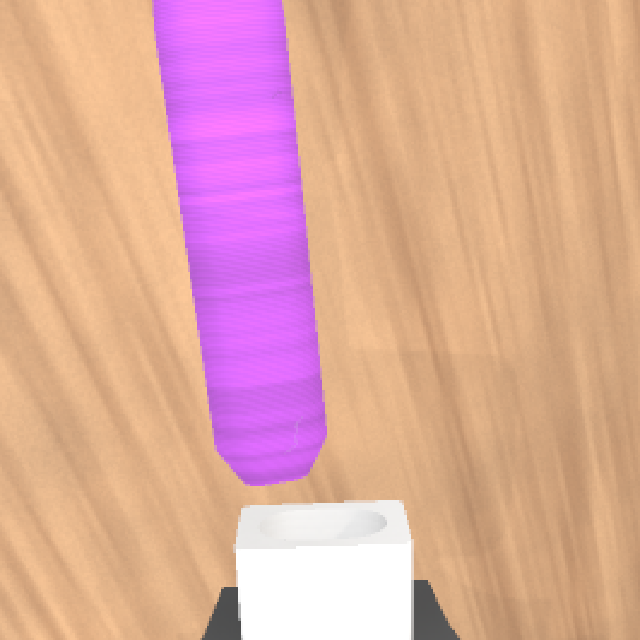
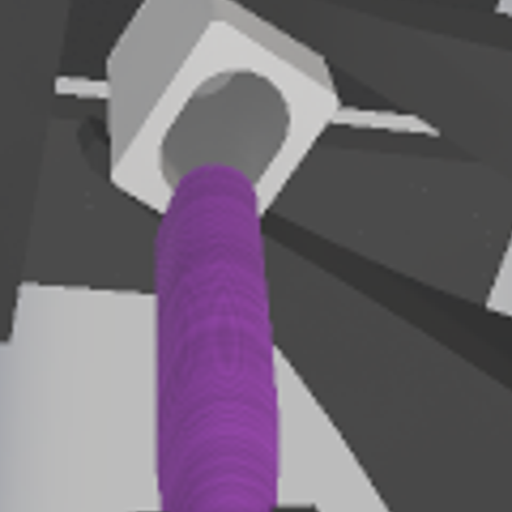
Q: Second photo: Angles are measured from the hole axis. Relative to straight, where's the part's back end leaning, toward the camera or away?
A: It's leaning away from the camera.
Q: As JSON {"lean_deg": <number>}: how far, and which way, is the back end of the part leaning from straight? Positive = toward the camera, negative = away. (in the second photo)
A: {"lean_deg": -2.9}
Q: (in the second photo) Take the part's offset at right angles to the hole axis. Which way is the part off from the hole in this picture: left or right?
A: left
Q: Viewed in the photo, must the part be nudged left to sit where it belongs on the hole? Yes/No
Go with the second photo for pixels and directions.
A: No
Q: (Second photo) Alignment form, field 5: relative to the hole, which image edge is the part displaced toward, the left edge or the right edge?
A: Left edge
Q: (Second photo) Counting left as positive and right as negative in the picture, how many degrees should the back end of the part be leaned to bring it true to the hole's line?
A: -2.4°
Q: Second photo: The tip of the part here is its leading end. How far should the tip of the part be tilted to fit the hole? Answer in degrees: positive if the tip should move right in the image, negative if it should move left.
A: -2.4°
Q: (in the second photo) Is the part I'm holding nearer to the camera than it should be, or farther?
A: It's farther than it should be.
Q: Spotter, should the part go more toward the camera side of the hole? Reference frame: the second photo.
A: Yes
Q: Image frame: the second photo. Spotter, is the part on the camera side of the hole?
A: No
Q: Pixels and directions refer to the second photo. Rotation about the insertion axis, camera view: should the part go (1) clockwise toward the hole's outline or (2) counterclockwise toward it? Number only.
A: 1
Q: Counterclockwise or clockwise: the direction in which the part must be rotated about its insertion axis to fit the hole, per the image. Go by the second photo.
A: clockwise
